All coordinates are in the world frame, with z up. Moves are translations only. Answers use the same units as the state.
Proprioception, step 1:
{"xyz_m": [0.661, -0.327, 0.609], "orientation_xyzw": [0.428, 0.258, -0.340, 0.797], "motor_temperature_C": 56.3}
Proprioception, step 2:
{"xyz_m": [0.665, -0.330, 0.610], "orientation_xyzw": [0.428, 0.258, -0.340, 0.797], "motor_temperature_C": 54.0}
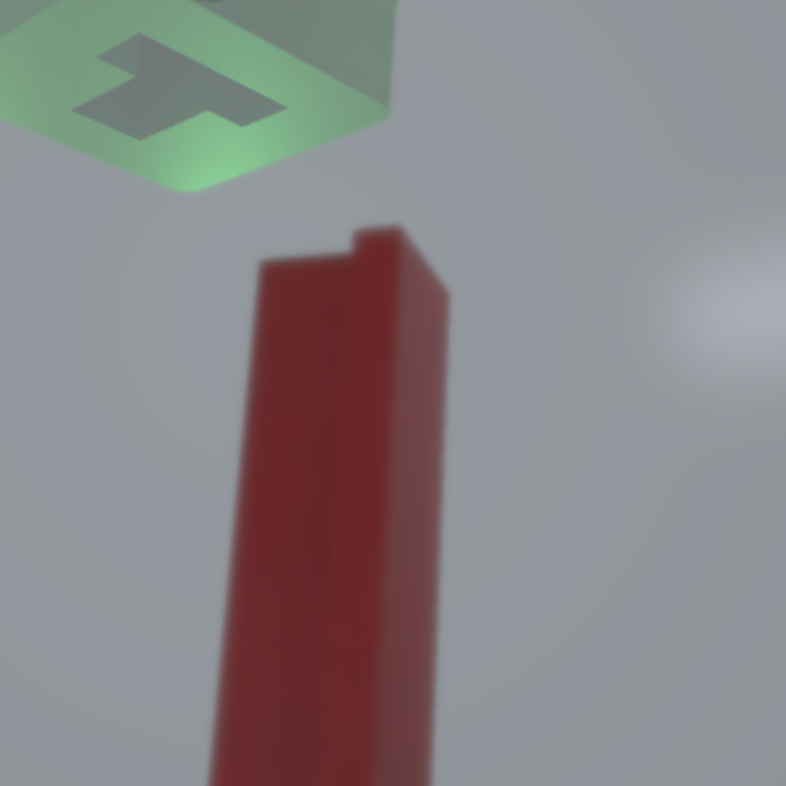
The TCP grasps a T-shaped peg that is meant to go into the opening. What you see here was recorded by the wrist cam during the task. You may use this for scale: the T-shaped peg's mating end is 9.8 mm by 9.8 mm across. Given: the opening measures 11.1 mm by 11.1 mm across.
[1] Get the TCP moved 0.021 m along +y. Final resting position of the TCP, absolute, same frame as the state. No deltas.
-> [0.665, -0.309, 0.610]

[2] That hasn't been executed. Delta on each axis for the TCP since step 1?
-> [0.004, -0.003, 0.001]

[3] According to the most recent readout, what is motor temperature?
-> 54.0 C

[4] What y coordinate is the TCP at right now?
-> -0.330 m
